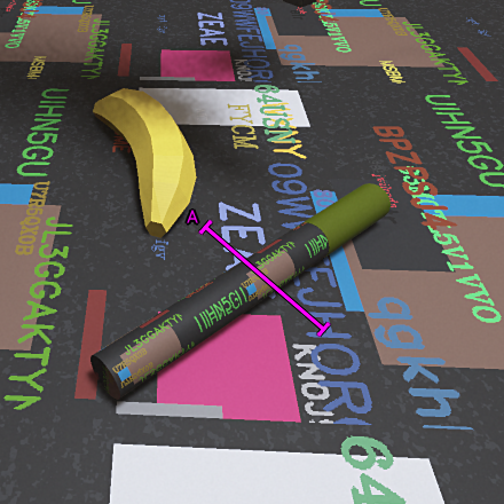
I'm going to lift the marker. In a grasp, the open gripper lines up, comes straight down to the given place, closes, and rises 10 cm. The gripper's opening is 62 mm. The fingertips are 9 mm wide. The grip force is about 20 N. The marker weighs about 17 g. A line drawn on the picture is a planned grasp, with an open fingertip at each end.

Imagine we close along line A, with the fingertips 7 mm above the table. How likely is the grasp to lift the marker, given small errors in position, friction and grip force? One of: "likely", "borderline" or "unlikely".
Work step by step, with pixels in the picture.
Open fingertips: [205, 227] and [323, 329]
Way in: clear.
The fingers overlap it by 9 mm from their tips.
Width at the pads: 15 mm
Once gripped, the pads press on it head-on.
Weight: about 17 g
Center of mass: [259, 275], 1 mm horizontally from the middle of where it's gripped
The pads can hold that.
Answer: likely
